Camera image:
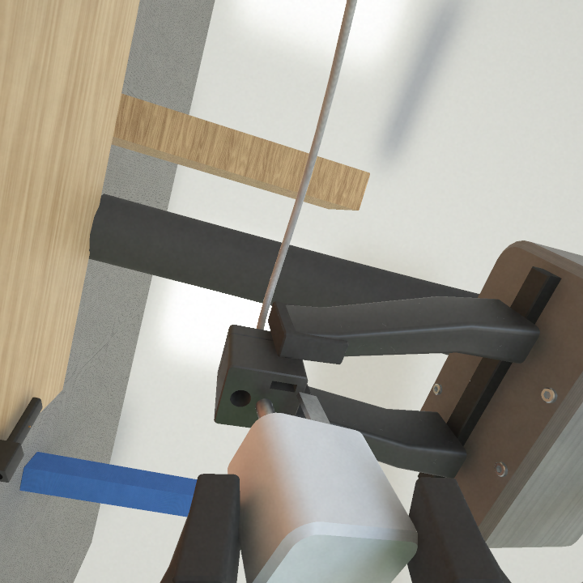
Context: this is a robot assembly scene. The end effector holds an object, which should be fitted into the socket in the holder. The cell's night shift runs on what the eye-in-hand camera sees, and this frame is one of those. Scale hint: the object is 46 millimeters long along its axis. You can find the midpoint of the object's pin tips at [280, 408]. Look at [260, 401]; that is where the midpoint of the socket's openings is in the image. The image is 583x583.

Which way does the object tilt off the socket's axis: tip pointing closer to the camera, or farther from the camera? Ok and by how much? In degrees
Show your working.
If it were straight, the object would be seen about 41° from end-on
It's seen about 45° from end-on
Its rear end leans 45 - 41 = 4° farther from the camera, so its tip points closer to the camera
Answer: Closer, 4°

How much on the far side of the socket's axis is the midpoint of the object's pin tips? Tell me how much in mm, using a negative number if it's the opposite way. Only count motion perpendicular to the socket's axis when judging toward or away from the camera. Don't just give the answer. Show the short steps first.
Tip at [280, 408], socket at [260, 401]
Gap along the axis ≈ 1.7 mm
Pushed straight in, it lands at [280, 404]
Its miss has a component of 5.3 px farther from the camera
Scale that way ≈ 2.72 px/mm
Offset = 5.3 / 2.72 = 1.9 mm
Answer: +1.9

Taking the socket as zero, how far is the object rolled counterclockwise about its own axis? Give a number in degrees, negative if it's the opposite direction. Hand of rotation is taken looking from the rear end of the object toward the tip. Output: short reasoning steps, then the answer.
Across its tip, its midline runs from [256, 402] to [304, 413]
Matched to the socket, that would run from [253, 407] to [306, 408]
So it's rolled about 13° clockwise
Answer: -13

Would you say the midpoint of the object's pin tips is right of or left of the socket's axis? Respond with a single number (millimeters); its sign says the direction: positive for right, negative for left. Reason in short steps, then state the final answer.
Tip at [280, 408], socket at [260, 401]
Gap along the axis ≈ 1.7 mm
Pushed straight in, it lands at [280, 404]
Its miss has a component of 19.3 px right
Scale that way ≈ 3.46 px/mm
Offset = 19.3 / 3.46 = 5.6 mm
Answer: +5.6

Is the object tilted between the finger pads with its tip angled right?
No

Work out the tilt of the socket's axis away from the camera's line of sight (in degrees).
40°

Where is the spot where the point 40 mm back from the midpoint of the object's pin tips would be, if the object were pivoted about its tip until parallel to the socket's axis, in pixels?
[300, 544]

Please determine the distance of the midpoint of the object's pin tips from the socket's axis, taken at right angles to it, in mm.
5.9 mm
